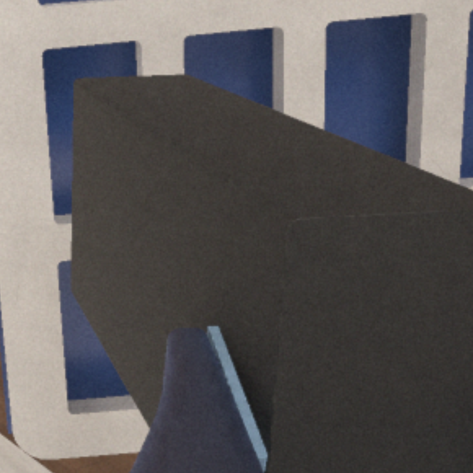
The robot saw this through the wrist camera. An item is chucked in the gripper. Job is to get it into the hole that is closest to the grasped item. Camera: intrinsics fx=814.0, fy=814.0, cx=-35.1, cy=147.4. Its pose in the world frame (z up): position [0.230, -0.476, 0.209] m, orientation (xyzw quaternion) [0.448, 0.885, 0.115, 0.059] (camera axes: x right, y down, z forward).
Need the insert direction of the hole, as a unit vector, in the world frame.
[0.00, 0.00, -1.00]
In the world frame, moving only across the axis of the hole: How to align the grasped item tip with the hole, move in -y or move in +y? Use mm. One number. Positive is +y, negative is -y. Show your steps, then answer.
Move right ≈ 0.0 mm, along [-0.59, 0.81, 0.00]
Move down in the image ≈ 0.0 mm, along [0.81, 0.59, 0.00]
y: 0.0 × 0.81 + 0.0 × 0.59 = 0.0 mm
=> 0.0
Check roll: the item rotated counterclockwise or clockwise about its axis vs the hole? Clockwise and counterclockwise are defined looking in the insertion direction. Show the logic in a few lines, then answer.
Across its tip, its midline runs from (126, 291) to (132, 76)
Matched to the hole, that would run from (134, 290) to (123, 76)
So it's rolled about 5° clockwise
=> clockwise
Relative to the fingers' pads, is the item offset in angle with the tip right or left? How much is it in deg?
left, 9°
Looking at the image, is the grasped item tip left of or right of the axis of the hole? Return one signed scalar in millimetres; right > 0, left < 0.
0.0
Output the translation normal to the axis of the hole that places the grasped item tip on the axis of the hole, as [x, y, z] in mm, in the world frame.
[0.0, 0.0, 0.0]
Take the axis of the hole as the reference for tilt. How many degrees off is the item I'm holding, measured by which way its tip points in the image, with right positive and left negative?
-6°
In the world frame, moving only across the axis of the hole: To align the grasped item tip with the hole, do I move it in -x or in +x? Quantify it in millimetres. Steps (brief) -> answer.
Move right ≈ 0.0 mm, along [-0.59, 0.81, 0.00]
Move down in the image ≈ 0.0 mm, along [0.81, 0.59, 0.00]
x: 0.0 × -0.59 + 0.0 × 0.81 = 0.0 mm
=> 0.0 mm
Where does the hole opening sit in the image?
(96, 135)
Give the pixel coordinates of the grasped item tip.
(129, 187)
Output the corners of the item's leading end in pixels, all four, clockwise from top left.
(73, 78), (191, 73), (181, 287), (70, 294)
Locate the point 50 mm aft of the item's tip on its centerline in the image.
(247, 298)
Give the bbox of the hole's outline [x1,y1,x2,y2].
[41, 39, 148, 225]
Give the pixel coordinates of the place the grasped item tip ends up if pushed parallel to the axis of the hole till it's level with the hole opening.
(96, 135)
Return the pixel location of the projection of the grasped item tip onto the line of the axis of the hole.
(129, 187)
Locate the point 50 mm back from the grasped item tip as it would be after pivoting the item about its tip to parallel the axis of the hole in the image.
(205, 305)
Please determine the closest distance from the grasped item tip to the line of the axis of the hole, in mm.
0.0 mm
